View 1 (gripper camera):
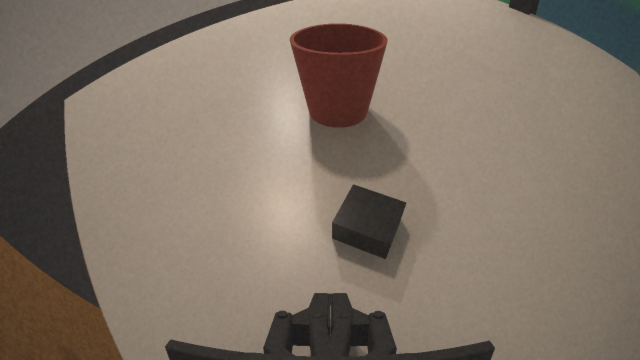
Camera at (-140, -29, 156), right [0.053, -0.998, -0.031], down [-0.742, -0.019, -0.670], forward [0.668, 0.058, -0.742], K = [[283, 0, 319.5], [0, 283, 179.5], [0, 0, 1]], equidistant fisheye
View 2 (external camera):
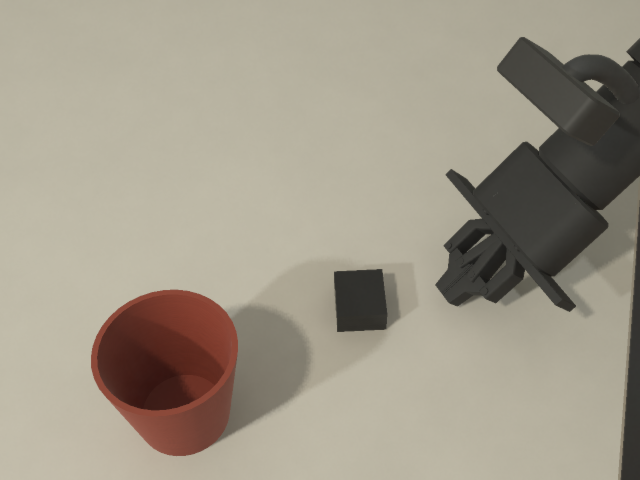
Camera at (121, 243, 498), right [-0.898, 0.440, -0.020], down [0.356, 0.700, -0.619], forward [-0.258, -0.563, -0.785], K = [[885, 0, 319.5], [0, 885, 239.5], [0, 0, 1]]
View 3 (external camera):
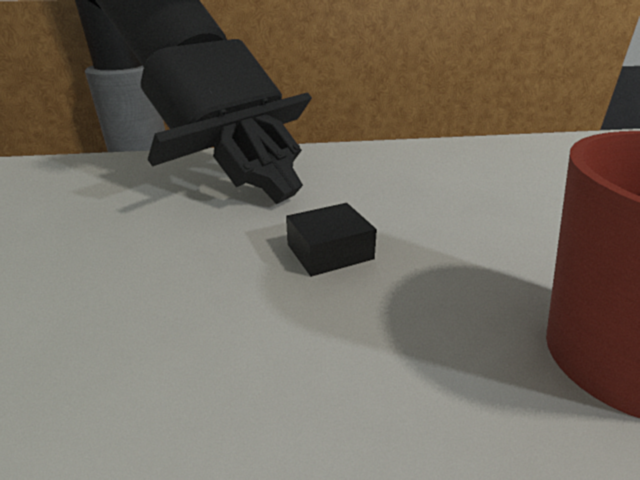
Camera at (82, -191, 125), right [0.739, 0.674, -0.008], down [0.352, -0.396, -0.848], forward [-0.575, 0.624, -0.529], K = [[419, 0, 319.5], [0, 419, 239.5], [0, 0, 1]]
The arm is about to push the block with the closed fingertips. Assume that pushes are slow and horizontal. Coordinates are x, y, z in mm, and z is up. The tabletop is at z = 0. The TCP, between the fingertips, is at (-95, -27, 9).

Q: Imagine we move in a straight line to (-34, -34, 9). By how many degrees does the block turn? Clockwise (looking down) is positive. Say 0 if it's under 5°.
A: 34

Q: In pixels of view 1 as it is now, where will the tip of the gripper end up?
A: (344, 210)

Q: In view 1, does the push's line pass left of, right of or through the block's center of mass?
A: Left of it

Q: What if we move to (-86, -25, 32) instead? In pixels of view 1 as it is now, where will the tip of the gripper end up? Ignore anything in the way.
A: (326, 271)
